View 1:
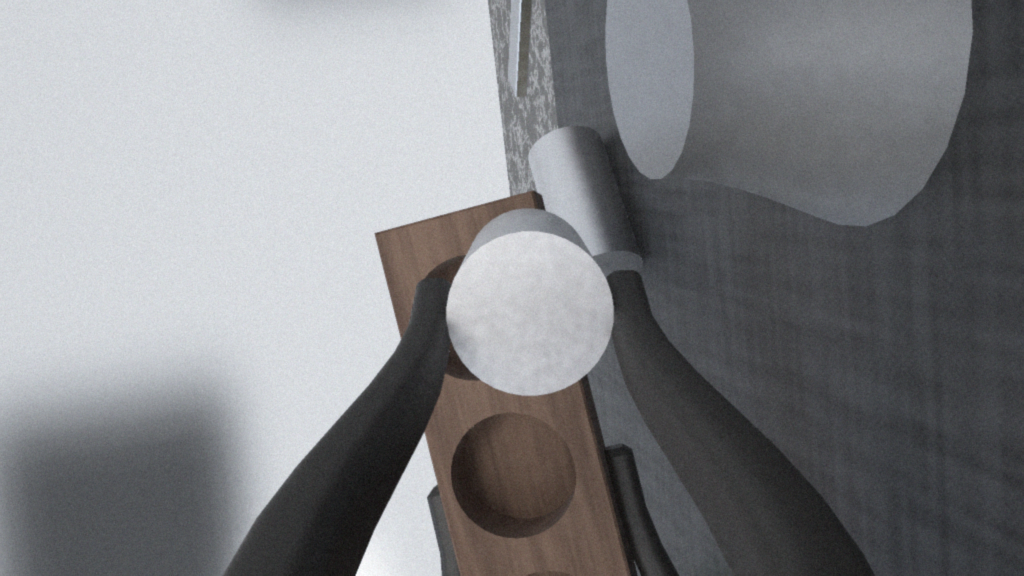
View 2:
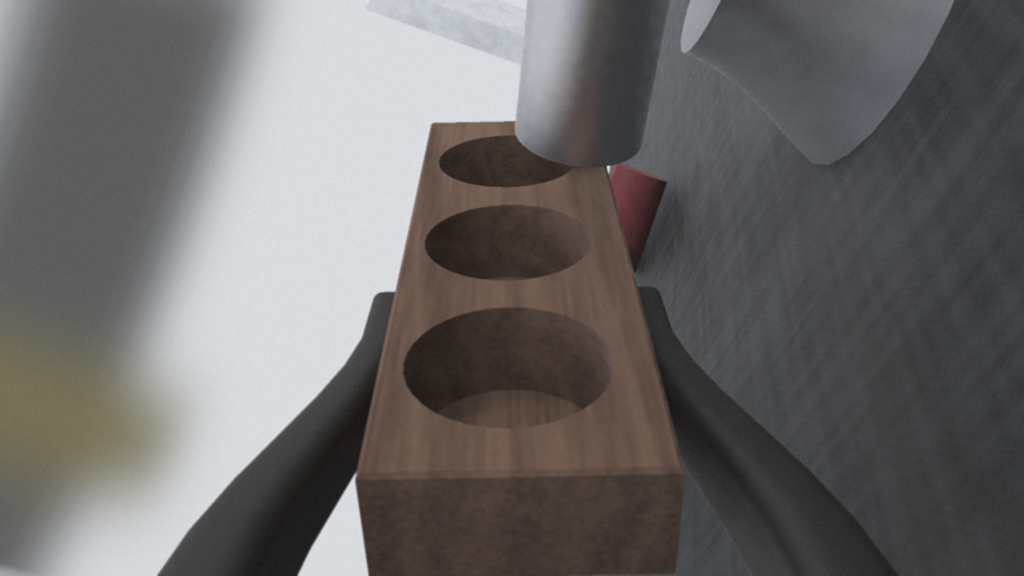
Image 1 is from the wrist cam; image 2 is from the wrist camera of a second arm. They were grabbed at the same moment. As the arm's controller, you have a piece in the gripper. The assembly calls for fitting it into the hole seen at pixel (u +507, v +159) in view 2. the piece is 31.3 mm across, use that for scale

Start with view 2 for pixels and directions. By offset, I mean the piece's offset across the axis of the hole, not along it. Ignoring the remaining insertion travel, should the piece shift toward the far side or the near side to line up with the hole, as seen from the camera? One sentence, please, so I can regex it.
It should shift toward the near side.
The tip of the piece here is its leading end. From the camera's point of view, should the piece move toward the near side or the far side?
Toward the near side.
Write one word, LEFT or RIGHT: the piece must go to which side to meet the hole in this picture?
LEFT
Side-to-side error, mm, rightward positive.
17.1 mm
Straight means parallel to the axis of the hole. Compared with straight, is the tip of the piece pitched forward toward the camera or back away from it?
The tip is pitched back away from the camera.
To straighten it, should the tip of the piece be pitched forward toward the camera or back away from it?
The tip should be pitched forward toward the camera.
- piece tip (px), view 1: [528, 270]
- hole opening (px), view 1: [473, 317]
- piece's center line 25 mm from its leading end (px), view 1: [528, 285]
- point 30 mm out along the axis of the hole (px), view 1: [447, 326]
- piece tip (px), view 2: [578, 133]
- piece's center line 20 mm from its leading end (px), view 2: [589, 57]
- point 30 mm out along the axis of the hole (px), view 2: [504, 32]
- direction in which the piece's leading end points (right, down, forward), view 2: [-0.08, 0.78, 0.62]
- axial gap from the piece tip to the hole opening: 3.0 mm
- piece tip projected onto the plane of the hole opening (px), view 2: [578, 145]
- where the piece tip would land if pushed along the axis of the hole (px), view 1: [529, 270]
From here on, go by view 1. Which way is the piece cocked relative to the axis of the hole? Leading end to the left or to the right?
left
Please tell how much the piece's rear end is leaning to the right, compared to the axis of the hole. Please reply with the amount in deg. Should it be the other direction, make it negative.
8
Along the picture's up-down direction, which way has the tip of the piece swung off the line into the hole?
Upward
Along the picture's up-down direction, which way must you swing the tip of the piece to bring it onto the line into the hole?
Downward
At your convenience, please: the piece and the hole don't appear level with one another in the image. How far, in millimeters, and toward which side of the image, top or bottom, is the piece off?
Toward the top, 12.4 mm
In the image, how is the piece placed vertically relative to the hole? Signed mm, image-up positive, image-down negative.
+12.4 mm
